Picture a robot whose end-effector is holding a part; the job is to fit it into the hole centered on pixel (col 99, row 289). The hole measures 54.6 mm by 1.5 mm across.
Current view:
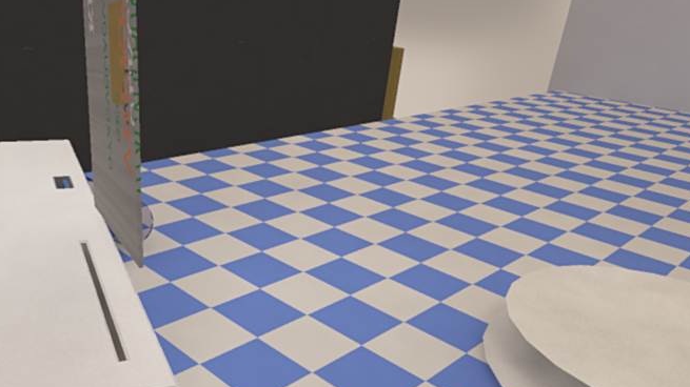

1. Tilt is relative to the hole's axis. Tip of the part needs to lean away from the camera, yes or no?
Yes
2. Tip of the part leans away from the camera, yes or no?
No
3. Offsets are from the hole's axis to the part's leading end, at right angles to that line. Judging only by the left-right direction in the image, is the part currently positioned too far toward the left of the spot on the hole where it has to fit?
No
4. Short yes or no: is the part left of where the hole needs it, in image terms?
No
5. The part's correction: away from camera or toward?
Toward the camera.
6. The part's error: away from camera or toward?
Away from the camera.
